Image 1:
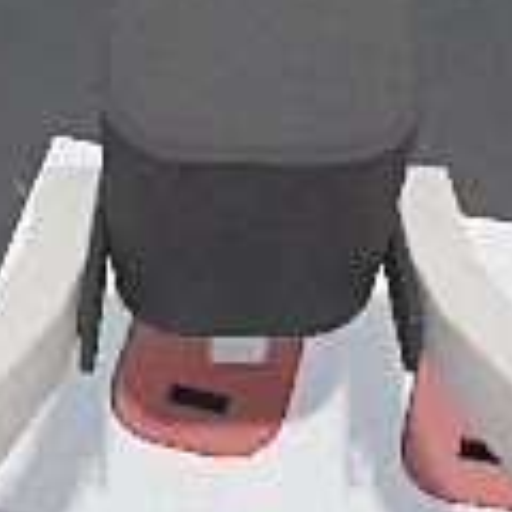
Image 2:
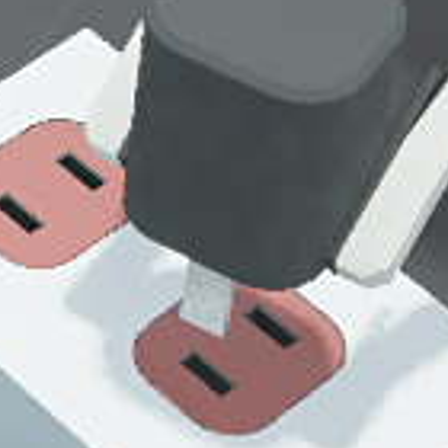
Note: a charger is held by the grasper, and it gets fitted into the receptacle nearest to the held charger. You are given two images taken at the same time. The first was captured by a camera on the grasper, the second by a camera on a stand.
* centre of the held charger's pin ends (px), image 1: (236, 311)
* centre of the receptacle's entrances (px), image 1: (210, 354)
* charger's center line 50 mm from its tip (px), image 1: (259, 70)
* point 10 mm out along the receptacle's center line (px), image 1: (209, 323)
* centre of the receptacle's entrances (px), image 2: (239, 349)
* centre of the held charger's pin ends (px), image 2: (226, 294)
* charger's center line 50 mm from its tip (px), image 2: (271, 34)
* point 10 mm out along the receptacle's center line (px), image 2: (251, 304)
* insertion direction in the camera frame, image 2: [0.01, 0.66, 0.75]
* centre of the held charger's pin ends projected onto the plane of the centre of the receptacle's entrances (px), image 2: (213, 344)
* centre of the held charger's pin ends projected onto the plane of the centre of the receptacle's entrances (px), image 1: (237, 345)

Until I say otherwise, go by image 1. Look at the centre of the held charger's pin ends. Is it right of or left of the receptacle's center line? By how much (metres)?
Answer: right, 0.003 m

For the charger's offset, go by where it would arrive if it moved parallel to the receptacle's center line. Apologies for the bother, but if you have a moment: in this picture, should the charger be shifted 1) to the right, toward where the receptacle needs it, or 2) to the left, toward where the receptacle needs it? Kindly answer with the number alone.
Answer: 2

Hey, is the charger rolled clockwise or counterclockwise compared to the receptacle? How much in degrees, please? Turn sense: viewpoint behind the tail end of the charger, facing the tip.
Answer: counterclockwise, 14°

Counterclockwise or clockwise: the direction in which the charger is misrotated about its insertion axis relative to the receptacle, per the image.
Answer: counterclockwise

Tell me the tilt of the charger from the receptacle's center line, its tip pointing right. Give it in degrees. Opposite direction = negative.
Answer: -3
